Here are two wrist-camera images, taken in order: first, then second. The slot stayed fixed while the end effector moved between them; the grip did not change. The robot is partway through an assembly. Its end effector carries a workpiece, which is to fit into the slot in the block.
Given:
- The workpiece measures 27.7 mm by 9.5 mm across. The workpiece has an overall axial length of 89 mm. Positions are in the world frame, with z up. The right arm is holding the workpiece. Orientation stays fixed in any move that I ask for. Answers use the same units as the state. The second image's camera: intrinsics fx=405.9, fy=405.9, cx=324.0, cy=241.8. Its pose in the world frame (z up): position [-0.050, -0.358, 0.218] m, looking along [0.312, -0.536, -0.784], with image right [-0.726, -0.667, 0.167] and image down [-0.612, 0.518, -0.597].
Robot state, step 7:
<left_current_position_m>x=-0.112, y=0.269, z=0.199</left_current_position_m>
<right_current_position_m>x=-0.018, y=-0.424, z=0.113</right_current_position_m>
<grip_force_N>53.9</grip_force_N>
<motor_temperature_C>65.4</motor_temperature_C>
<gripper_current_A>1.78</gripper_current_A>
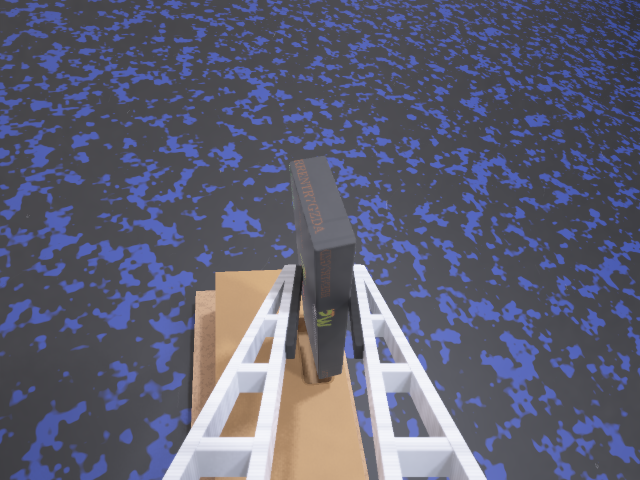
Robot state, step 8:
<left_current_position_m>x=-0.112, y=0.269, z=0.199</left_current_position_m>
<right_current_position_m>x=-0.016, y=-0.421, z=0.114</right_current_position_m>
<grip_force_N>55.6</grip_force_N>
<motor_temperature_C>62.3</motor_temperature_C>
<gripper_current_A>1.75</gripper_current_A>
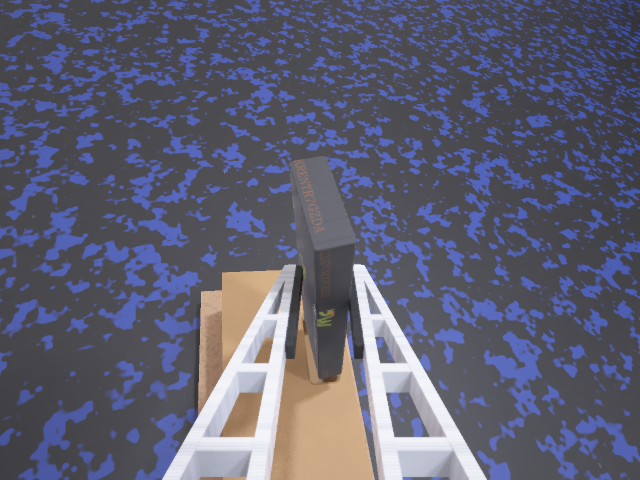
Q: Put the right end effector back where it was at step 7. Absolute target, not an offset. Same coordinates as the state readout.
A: x=-0.018, y=-0.424, z=0.113

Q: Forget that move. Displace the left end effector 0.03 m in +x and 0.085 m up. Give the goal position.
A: x=-0.082, y=0.269, z=0.284

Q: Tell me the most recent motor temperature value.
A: 62.3 C
